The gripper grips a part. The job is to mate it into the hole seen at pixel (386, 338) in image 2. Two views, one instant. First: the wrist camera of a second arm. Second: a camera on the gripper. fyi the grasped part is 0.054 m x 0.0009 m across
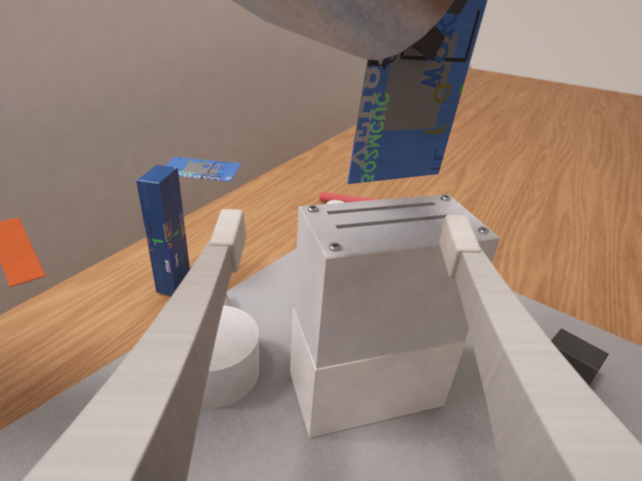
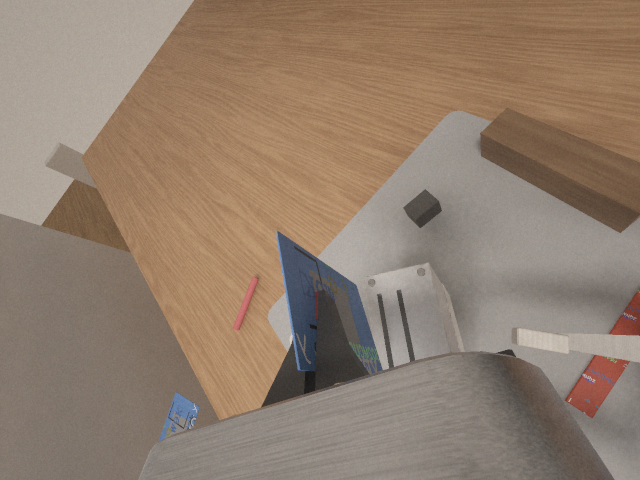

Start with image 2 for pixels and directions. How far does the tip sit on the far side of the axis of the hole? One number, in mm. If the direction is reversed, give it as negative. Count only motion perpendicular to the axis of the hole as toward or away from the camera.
8.5
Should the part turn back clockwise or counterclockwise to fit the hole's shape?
clockwise
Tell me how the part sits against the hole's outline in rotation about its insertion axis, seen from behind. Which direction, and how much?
Counterclockwise, 10.6 degrees
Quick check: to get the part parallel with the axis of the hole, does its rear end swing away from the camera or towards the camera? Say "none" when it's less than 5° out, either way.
none
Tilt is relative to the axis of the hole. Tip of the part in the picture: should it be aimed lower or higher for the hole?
higher
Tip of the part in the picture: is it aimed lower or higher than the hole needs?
lower
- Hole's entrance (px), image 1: (383, 208)
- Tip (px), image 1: (395, 178)
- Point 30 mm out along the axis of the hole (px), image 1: (393, 148)
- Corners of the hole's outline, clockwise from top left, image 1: (326, 211), (433, 202), (436, 205), (328, 214)
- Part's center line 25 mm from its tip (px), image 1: (406, 127)
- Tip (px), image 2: (368, 326)
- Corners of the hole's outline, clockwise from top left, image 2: (376, 294), (381, 293), (398, 390), (392, 390)
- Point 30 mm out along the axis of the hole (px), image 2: (370, 335)
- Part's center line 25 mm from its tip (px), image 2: (352, 319)
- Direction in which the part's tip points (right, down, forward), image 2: [0.48, 0.39, 0.79]
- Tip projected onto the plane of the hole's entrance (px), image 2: (375, 327)
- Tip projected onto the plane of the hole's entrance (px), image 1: (391, 200)
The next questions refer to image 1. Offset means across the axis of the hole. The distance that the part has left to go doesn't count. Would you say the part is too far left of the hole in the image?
No
